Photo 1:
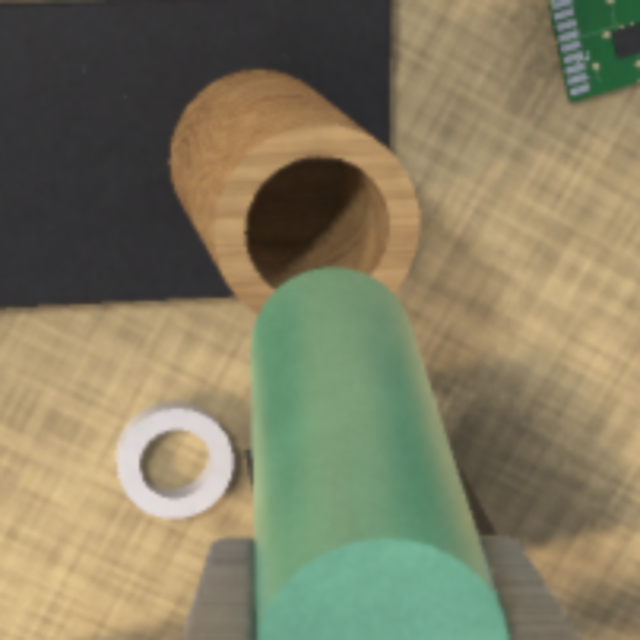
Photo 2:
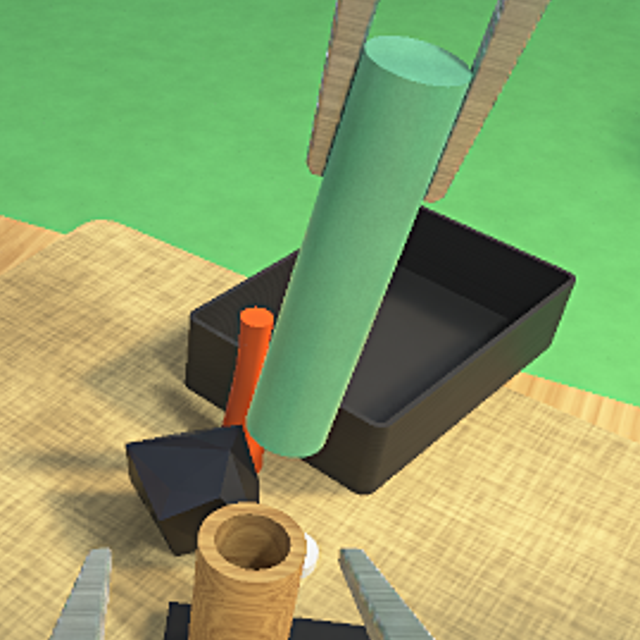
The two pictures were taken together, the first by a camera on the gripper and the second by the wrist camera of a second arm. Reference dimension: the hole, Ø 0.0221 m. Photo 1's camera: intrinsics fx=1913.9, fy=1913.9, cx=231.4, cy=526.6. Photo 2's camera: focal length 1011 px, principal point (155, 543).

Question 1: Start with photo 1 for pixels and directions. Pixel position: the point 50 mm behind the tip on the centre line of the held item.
(352, 473)
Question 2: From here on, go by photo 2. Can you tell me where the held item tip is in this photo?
(285, 429)
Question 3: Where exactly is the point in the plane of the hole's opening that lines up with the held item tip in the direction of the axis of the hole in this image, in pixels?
(269, 523)
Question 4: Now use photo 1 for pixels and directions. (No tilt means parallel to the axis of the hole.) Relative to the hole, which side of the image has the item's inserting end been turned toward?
Right
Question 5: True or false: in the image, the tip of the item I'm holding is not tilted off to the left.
True
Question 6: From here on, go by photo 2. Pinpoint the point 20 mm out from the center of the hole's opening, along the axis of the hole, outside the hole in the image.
(260, 491)
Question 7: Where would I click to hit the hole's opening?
(252, 541)
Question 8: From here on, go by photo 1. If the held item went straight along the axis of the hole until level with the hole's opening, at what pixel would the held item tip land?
(288, 284)
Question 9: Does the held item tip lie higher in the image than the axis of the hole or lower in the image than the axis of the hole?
Lower
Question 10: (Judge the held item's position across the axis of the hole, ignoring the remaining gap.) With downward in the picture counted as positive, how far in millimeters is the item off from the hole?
+8 mm
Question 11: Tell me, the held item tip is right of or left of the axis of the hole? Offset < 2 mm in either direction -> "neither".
Left
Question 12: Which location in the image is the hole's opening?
(317, 229)
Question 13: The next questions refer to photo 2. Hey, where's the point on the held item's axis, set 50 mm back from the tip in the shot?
(343, 267)
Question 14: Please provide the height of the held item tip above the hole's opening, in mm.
36 mm
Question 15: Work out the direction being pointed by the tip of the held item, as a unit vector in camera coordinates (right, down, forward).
[-0.17, 0.66, 0.73]
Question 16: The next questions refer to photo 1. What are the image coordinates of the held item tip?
(332, 347)
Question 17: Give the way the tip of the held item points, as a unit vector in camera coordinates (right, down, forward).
[0.00, -0.36, 0.93]
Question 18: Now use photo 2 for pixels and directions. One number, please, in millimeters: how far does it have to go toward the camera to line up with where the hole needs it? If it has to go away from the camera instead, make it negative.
+8 mm
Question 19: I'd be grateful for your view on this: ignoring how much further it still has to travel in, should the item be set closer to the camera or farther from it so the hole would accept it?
closer
